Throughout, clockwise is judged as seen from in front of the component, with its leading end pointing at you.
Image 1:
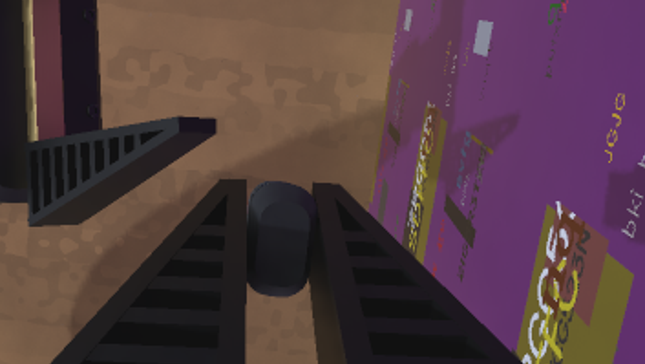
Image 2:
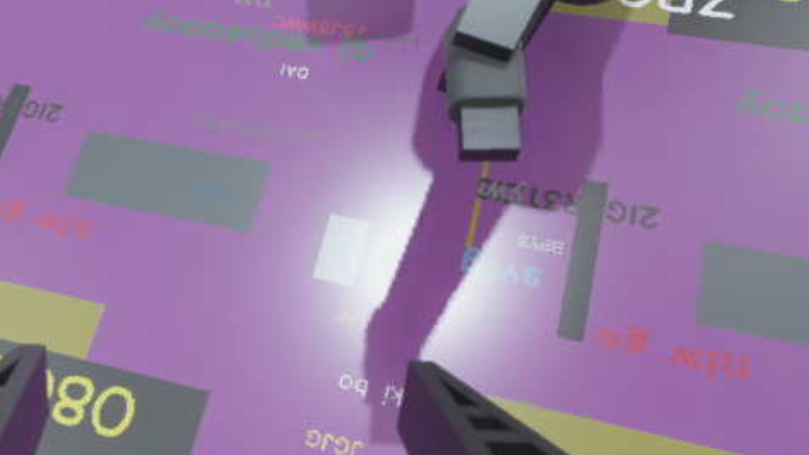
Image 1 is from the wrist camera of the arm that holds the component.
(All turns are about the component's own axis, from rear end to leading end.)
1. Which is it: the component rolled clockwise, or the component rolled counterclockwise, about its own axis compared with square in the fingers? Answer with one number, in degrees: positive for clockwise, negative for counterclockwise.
-4

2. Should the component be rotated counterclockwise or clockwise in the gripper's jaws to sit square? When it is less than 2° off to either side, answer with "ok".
Clockwise
